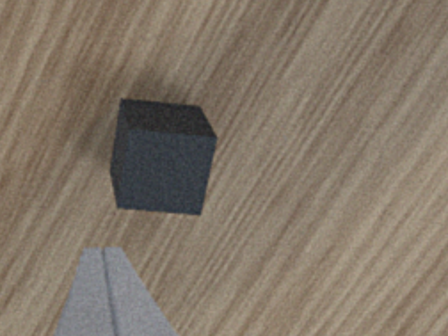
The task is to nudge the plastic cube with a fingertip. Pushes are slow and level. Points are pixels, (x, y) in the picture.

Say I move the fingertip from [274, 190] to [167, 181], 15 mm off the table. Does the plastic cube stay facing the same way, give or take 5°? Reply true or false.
false
